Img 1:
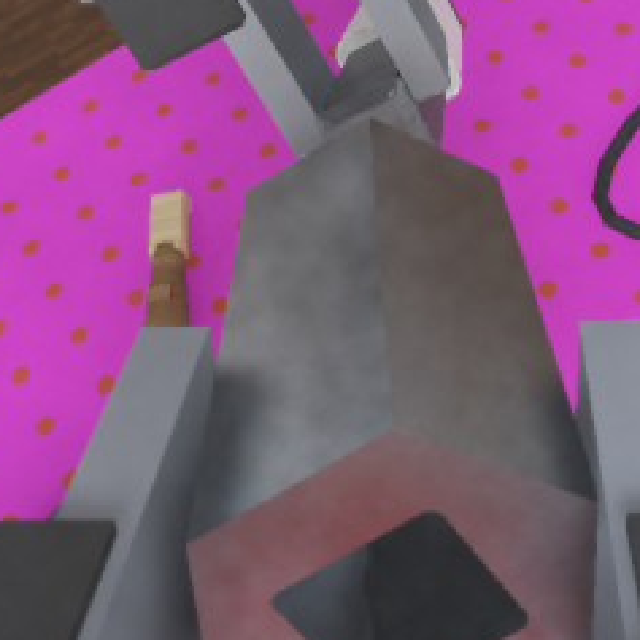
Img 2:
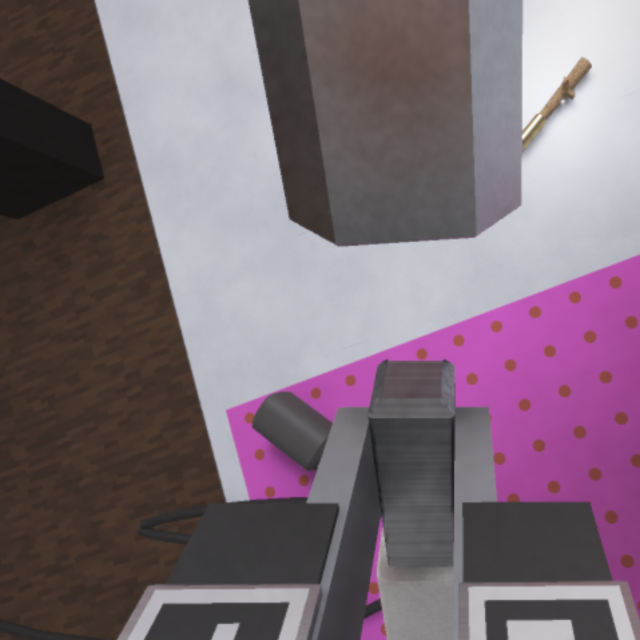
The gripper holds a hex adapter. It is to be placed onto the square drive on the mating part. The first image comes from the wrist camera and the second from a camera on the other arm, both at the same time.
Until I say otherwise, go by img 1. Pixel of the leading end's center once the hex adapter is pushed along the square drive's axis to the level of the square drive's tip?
(392, 172)
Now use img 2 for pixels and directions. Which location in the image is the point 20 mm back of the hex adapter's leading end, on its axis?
(392, 43)
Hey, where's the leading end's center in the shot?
(407, 214)
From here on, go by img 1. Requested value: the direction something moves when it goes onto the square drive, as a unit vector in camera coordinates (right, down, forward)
[-0.01, -0.31, 0.95]
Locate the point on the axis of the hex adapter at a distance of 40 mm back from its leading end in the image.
(395, 506)
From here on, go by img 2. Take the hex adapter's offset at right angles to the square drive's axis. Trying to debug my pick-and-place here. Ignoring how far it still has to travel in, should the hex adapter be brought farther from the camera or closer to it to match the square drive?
Closer
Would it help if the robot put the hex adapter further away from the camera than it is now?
No
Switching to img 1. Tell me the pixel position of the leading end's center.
(377, 244)
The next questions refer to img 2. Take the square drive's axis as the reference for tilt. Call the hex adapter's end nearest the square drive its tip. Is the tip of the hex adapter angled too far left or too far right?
Too far right
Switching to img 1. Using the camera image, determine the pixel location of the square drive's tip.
(377, 142)
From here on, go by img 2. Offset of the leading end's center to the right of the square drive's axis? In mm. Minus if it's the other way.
0.6
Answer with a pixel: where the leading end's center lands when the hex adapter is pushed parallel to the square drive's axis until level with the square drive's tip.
(416, 360)
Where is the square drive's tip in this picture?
(413, 378)
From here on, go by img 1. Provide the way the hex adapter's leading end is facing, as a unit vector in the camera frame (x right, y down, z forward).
[-0.12, -0.42, 0.90]
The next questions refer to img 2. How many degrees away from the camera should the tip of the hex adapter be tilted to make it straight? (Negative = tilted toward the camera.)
9°
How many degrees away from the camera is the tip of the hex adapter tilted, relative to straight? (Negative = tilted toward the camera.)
-9°
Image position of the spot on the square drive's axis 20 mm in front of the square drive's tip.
(405, 262)
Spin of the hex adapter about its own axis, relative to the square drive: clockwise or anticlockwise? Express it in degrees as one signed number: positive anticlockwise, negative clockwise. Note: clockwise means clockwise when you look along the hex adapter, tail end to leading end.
5
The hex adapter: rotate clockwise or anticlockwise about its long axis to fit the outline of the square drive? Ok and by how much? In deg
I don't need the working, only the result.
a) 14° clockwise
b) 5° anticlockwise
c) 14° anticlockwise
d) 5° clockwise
d
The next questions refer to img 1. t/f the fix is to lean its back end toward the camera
true
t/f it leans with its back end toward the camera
false
